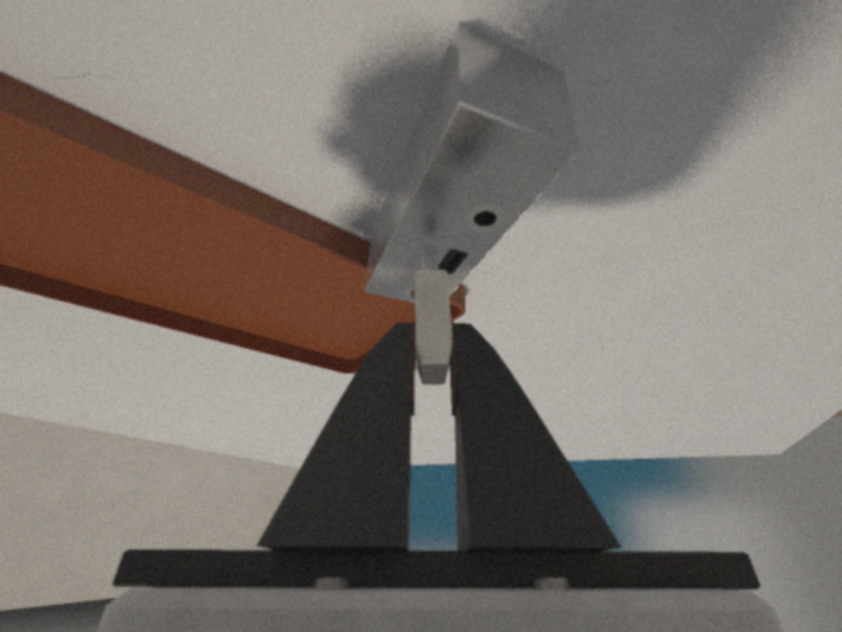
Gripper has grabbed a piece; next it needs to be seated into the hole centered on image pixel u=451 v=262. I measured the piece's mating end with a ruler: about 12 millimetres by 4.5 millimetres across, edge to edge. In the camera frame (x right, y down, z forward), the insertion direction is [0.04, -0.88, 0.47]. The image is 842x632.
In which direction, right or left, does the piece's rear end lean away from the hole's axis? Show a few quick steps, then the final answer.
Tip at [429, 258]
30 mm back along its center line: [432, 337]
If it were straight, that would be at [425, 345]
The difference has a component of 7.1 px right
At about 3.6 px/mm, that's 7.1 / 3.6 = 2.0 mm
Its rear end leans asin(2.0 / 30) = 4° that way, so its tip points left
Answer: right

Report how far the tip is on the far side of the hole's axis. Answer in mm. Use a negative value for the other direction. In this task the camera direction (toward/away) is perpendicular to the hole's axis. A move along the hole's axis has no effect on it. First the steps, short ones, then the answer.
Tip at [429, 258], hole at [451, 262]
Gap along the axis ≈ 6.7 mm
Pushed straight in, it lands at [429, 241]
Its miss has a component of 20.2 px to the near side
Scale that way ≈ 1.81 px/mm
Offset = 20.2 / 1.81 = 11.2 mm
Answer: -11.2

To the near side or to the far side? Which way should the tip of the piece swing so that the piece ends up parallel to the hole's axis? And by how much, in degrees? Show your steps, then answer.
Tip at [429, 258]
30 mm back along its center line: [432, 337]
If it were straight, that would be at [425, 345]
The difference has a component of 6.2 px to the near side
At about 1.48 px/mm, that's 6.2 / 1.48 = 4.2 mm
Its rear end leans asin(4.2 / 30) = 8° that way, so its tip points to the far side
Answer: 8 deg to the near side

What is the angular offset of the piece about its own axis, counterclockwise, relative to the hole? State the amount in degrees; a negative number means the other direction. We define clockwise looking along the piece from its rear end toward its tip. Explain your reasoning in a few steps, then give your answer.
Across its tip, its midline runs from [422, 258] to [436, 258]
Matched to the hole, that would run from [422, 256] to [435, 260]
So it's rolled about 21° counterclockwise
Answer: 21
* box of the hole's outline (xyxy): [437, 250, 465, 273]
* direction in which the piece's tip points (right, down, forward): [-0.02, -0.81, 0.59]
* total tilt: 9 deg
